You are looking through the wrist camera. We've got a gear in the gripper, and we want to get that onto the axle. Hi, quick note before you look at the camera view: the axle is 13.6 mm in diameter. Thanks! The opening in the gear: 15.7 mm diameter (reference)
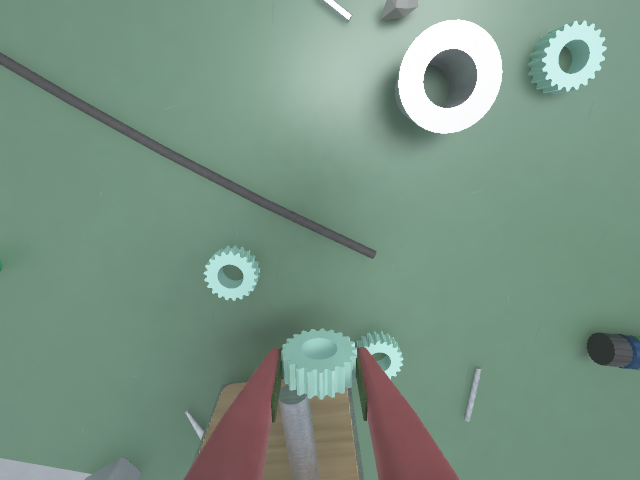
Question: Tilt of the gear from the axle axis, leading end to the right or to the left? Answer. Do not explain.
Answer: Left
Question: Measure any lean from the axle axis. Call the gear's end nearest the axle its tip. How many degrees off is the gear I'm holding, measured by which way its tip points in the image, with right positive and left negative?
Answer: -5°
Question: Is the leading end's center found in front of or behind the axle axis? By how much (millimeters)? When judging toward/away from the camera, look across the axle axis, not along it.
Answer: In front, 3.4 mm
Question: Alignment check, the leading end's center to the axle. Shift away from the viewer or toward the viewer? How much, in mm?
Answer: Away, 3.4 mm
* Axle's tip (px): [293, 393]
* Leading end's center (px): [319, 372]
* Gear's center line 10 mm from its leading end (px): [319, 352]
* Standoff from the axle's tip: 11.1 mm
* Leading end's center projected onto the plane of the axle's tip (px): [321, 393]
